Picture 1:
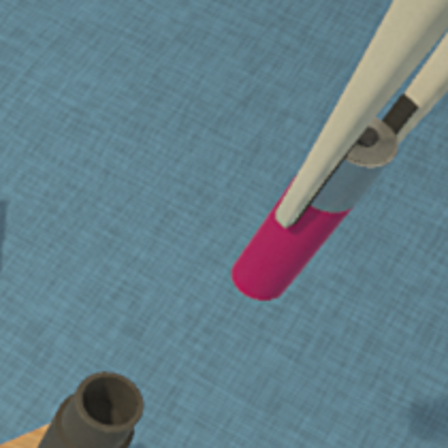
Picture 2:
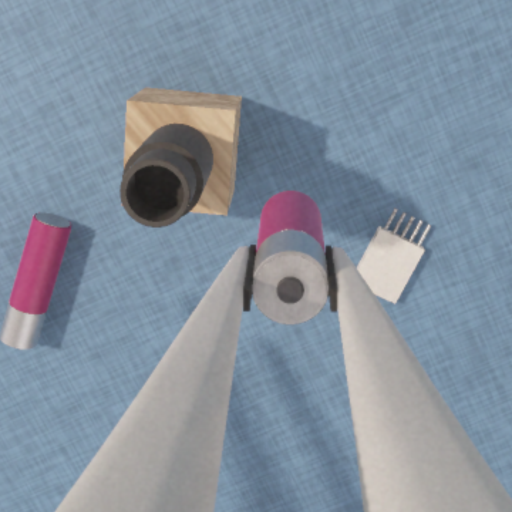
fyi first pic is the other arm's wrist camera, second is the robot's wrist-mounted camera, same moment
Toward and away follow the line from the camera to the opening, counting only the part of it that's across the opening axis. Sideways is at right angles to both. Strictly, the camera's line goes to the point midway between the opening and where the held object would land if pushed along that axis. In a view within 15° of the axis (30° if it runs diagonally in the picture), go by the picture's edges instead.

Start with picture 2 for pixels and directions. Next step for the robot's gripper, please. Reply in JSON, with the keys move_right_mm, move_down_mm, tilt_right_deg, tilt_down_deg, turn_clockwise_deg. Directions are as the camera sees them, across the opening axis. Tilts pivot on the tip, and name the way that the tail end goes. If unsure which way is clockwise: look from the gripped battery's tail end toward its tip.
{"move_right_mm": -36.8, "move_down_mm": 1.0, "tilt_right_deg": 0, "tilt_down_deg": 0, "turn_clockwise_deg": 0}
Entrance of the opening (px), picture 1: (109, 400)
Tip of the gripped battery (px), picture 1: (258, 278)
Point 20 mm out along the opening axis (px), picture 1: (132, 365)
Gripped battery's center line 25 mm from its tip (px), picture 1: (306, 215)
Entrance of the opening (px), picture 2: (155, 193)
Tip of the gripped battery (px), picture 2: (290, 219)
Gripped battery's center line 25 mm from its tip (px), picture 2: (290, 249)
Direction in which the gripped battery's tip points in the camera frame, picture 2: [0.01, -0.25, 0.97]
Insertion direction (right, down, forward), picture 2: [0.01, -0.25, 0.97]
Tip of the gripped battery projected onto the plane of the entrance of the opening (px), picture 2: (291, 190)
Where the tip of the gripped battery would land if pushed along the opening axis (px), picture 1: (211, 341)

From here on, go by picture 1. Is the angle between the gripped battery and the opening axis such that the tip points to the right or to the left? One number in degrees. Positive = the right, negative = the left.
0.0
